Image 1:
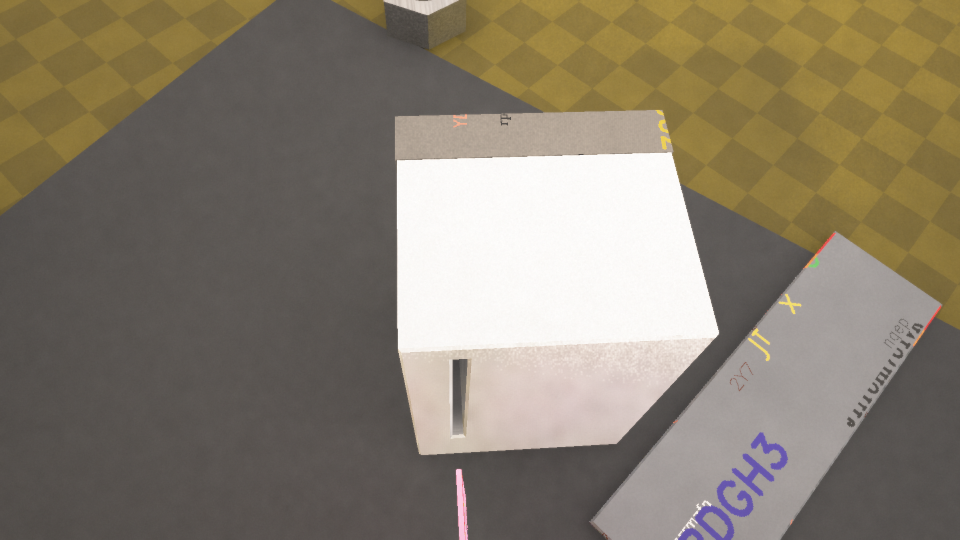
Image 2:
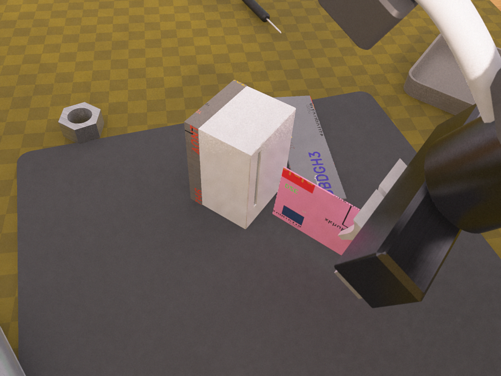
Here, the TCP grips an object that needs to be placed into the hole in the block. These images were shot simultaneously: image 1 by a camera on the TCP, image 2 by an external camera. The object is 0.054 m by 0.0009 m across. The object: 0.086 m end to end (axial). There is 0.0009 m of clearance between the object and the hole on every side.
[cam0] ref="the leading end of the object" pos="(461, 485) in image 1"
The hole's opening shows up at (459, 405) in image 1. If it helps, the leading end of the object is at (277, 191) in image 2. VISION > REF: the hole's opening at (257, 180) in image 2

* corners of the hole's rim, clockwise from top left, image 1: (452, 360), (468, 360), (463, 437), (452, 437)
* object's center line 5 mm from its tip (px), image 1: (463, 510)
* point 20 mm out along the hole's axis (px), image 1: (463, 500)
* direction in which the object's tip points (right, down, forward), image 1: [-0.07, -0.91, 0.41]
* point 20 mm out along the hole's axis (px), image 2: (281, 193)
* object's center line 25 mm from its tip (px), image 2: (309, 210)
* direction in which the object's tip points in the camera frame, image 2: [-0.83, -0.49, 0.27]
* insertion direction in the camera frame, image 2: [-0.83, -0.45, 0.33]
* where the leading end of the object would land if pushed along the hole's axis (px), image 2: (257, 180)
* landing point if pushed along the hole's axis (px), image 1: (457, 405)
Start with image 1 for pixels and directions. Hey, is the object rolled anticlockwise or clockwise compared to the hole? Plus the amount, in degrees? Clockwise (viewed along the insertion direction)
anticlockwise, 2°
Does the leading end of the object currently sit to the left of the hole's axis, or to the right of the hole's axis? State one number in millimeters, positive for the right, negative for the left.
-0.3
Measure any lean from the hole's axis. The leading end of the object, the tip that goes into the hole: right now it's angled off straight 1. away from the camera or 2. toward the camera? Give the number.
2
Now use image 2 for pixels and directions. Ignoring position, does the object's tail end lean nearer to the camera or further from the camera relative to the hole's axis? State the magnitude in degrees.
further, 4°
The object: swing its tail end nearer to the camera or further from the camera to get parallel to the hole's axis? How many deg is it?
nearer, 4°
